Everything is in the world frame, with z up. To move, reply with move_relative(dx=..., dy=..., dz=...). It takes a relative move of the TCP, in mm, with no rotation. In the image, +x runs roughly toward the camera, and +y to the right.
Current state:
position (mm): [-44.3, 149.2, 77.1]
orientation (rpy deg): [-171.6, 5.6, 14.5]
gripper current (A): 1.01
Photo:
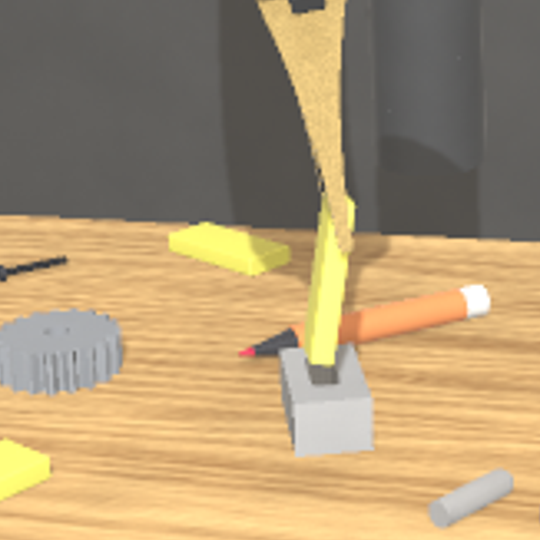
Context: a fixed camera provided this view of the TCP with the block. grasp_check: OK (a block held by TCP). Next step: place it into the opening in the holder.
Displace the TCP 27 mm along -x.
move_relative(dx=-27.0, dy=0.0, dz=0.0)
